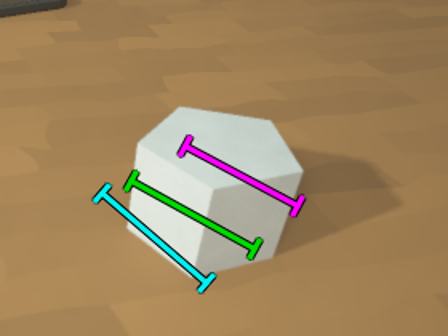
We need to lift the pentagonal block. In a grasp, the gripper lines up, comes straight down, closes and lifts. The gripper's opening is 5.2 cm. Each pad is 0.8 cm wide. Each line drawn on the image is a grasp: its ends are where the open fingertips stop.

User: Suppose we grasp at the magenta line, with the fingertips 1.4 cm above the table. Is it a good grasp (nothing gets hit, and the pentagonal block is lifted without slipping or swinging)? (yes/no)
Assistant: no
